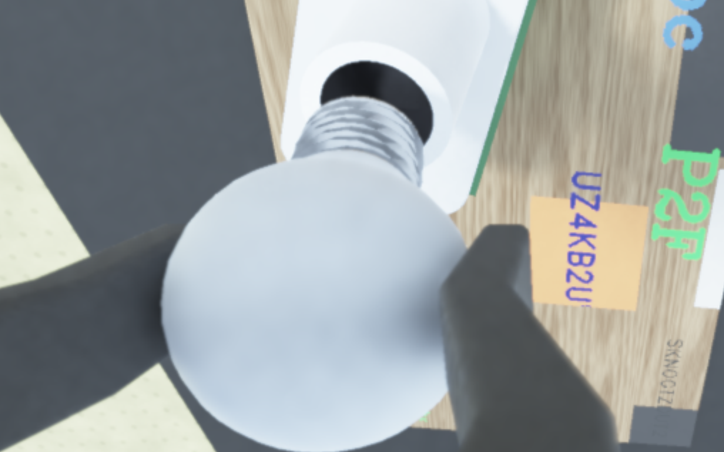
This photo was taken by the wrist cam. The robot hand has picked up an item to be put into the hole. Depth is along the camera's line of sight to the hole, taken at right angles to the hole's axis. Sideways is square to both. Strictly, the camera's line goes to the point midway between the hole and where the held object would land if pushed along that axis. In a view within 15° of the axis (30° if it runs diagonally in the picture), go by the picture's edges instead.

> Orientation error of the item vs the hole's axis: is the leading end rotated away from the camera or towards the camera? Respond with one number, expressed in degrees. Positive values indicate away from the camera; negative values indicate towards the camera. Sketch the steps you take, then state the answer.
Leading end at [362, 149]
50 mm back along its center line: [334, 284]
If it were straight, that would be at [284, 303]
The difference has a component of 33.6 px towards the camera
At about 4.21 px/mm, that's 33.6 / 4.21 = 8.0 mm
Its rear end leans asin(8.0 / 50) = 9° that way, so its leading end points away from the camera
Answer: +9
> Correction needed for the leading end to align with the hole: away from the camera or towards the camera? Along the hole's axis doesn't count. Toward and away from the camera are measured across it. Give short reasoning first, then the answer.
Leading end at [362, 149], hole at [377, 112]
Gap along the axis ≈ 22.8 mm
Pushed straight in, it lands at [388, 98]
Its miss has a component of 17.1 px towards the camera
Scale that way ≈ 3.53 px/mm
Offset = 17.1 / 3.53 = 4.8 mm
Answer: away
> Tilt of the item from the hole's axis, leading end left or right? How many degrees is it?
7 degrees left
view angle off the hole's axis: 34 degrees
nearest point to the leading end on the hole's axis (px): [350, 163]
